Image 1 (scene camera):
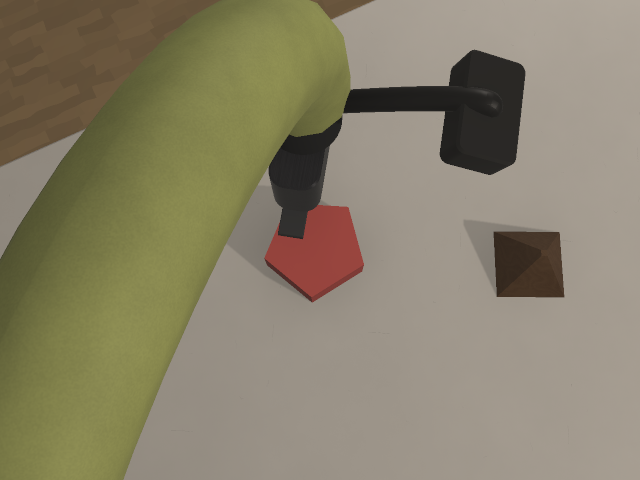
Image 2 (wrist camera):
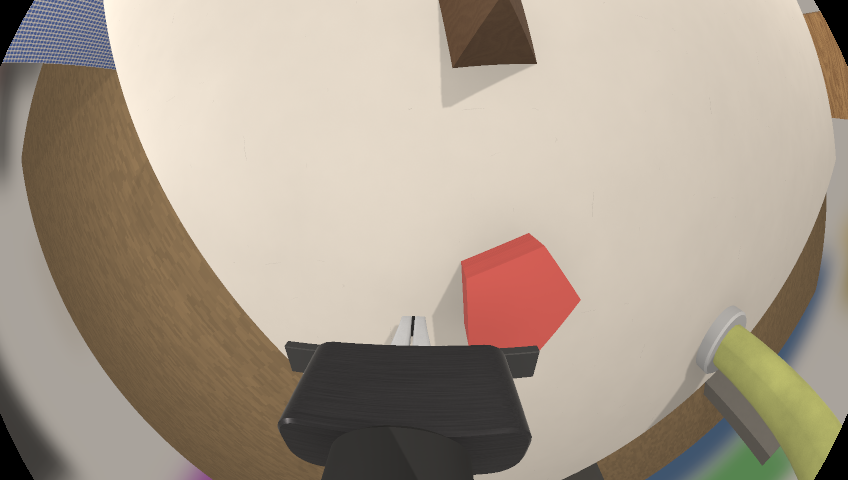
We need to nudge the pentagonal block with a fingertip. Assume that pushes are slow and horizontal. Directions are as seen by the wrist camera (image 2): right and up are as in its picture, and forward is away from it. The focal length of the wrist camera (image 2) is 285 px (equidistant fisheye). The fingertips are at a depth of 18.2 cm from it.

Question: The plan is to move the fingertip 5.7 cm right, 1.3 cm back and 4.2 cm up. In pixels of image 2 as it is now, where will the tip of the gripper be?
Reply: (505, 257)

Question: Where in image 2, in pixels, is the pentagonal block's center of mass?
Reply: (515, 298)

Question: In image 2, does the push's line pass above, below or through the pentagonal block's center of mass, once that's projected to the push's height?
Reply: Above it

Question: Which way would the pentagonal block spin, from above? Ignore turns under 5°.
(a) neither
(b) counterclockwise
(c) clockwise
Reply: c

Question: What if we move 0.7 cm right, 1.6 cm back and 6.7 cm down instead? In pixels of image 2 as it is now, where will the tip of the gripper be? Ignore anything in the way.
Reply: (424, 417)
